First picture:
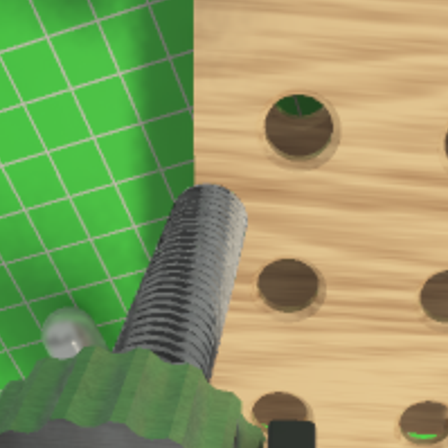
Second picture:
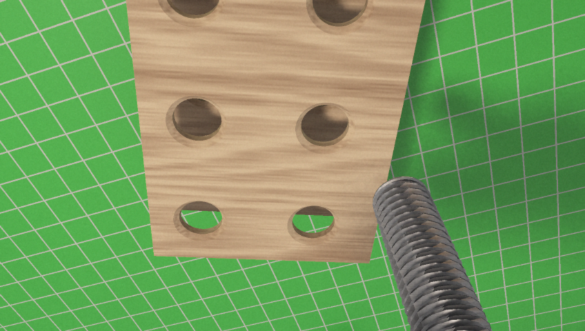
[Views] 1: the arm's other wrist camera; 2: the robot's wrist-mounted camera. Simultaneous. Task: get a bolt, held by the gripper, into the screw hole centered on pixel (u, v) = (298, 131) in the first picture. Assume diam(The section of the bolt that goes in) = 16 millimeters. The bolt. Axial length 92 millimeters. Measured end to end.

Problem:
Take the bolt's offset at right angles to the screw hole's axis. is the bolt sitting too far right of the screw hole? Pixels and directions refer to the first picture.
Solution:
no
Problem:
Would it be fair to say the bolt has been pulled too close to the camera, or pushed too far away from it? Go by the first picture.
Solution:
pushed
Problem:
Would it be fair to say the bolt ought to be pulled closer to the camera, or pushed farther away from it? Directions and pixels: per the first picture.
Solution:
pulled
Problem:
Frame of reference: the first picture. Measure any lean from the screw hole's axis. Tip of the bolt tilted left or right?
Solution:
Right
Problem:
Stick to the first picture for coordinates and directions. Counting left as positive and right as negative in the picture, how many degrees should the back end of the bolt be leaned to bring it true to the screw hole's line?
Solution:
-2.5°
